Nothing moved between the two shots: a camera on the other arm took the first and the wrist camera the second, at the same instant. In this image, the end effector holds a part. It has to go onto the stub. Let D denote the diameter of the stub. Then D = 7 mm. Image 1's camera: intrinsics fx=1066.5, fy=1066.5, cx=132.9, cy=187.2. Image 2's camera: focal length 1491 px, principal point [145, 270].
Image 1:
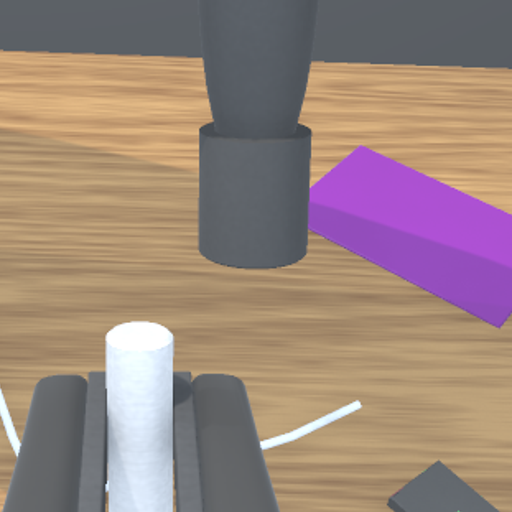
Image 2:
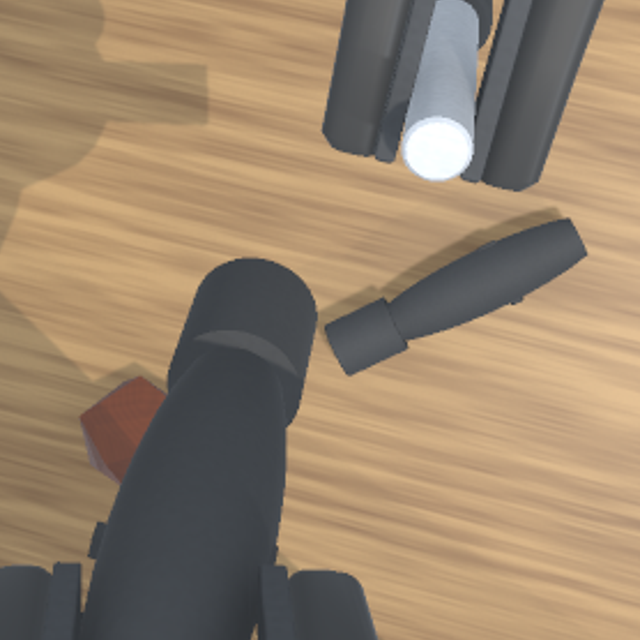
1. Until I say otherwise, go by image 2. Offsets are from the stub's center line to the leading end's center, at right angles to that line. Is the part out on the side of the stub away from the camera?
Yes

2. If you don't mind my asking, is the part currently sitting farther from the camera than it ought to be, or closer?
farther

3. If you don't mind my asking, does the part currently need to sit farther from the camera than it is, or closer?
closer

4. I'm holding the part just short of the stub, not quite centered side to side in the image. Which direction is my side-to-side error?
Leftward.
